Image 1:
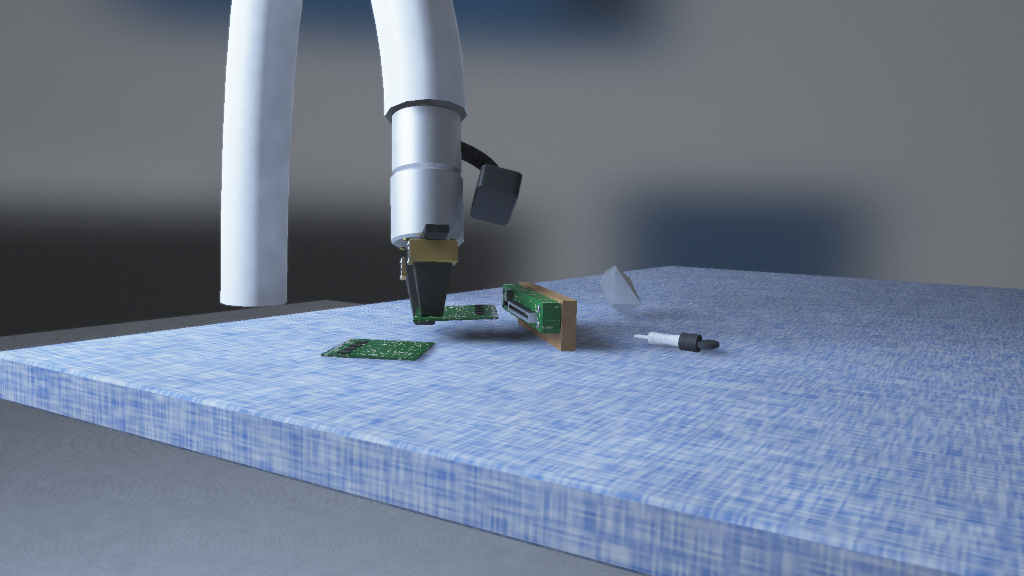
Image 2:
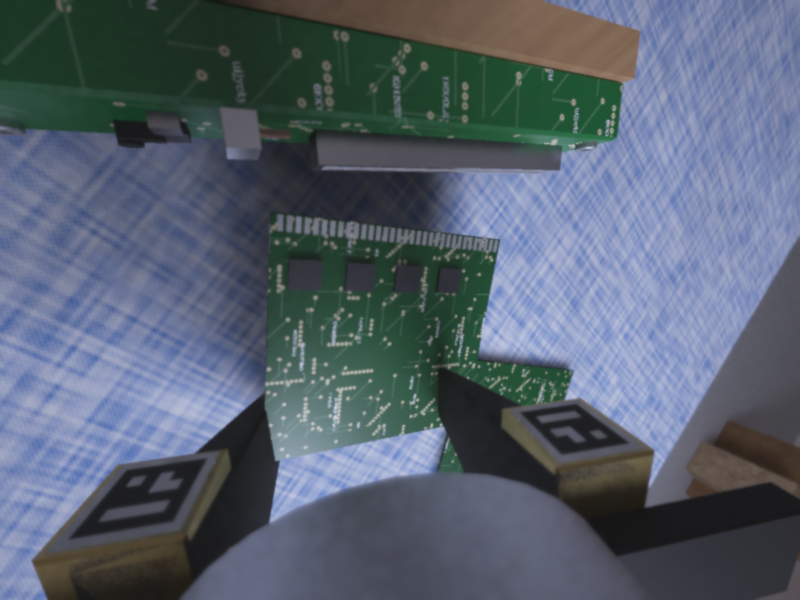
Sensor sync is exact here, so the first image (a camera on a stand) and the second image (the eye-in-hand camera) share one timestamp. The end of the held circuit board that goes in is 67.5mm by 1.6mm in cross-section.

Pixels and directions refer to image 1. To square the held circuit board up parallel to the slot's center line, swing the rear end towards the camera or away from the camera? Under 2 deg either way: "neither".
towards
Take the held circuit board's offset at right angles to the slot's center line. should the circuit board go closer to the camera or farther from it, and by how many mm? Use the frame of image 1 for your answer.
closer to the camera, 14.1 mm
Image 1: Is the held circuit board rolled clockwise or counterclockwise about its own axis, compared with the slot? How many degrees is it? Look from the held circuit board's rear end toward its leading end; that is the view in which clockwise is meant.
1 deg clockwise
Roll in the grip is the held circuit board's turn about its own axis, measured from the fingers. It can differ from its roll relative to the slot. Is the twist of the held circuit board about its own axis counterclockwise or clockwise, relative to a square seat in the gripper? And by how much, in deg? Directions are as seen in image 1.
16 deg clockwise
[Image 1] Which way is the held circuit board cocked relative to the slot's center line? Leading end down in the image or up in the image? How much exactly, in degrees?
2 deg up
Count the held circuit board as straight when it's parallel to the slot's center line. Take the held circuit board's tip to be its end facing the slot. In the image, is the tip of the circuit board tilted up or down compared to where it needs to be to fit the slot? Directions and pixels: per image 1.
up
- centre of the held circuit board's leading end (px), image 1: (496, 311)
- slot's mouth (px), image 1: (517, 311)
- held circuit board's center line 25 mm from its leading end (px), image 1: (465, 312)
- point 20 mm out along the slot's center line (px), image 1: (492, 311)
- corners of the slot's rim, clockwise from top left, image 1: (508, 304), (527, 315), (527, 318), (508, 307)
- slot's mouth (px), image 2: (451, 170)
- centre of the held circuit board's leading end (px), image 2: (404, 227)
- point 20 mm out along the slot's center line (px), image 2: (452, 246)
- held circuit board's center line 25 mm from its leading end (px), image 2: (393, 317)
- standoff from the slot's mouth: 14.2 mm
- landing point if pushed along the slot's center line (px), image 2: (402, 170)
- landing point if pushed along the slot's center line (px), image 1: (513, 311)
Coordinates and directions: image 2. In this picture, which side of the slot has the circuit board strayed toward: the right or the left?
It has strayed toward the left.
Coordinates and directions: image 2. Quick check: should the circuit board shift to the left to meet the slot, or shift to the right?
It should shift to the right.
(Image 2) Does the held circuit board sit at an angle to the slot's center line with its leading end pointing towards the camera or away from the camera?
away
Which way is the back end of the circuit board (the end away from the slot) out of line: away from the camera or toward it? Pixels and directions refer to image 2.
Toward it
